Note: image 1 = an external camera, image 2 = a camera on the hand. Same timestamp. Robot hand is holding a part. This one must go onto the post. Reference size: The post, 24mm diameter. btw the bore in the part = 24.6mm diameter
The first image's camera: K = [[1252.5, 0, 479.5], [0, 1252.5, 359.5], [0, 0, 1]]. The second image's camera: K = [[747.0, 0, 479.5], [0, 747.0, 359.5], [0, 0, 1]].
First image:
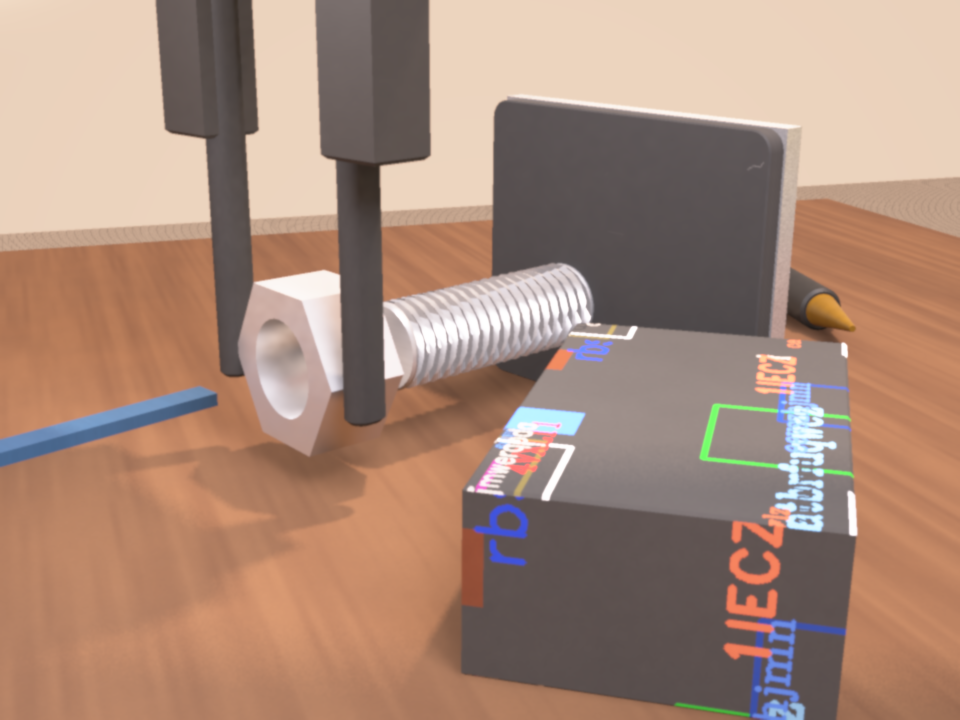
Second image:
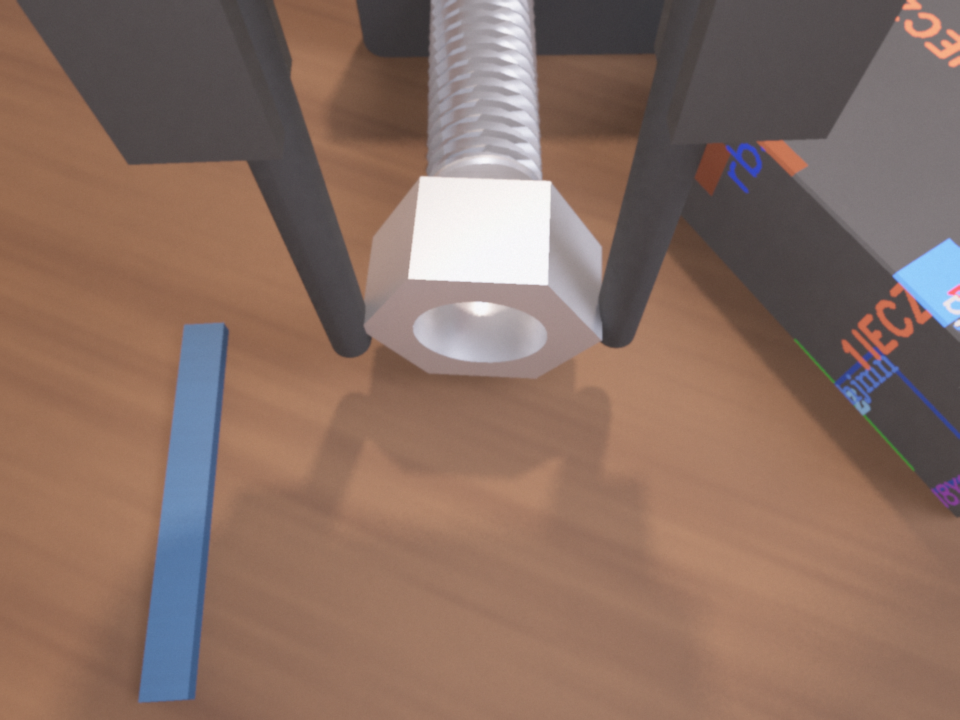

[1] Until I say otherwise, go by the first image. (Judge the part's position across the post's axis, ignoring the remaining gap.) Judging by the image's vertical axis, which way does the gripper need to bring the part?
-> Down
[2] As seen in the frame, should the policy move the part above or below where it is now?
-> Below
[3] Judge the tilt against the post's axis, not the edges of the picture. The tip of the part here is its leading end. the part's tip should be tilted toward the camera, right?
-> no
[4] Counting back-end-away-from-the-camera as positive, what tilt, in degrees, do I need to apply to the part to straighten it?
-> -4 degrees
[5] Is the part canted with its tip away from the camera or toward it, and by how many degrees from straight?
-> Tip toward the camera, 4°
